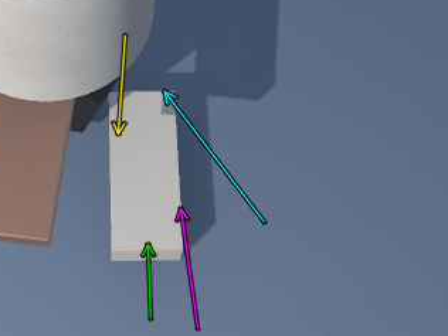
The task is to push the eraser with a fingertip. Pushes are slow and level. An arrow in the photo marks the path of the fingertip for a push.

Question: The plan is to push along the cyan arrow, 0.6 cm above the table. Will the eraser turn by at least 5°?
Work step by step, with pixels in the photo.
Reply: The push goes from (264, 222) to (164, 91).
In the photo, it goes mostly up.
The center of mass is at (143, 174).
The push's line passes right of the center of mass.
Pushing up, right of the center of mass, turns it counterclockwise.
Answer: Yes
